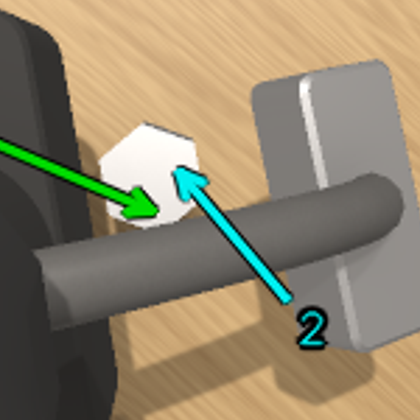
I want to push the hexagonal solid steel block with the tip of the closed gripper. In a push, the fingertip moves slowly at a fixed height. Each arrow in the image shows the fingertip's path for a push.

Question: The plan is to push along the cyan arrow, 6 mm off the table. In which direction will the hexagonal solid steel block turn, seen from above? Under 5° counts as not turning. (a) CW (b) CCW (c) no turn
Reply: b
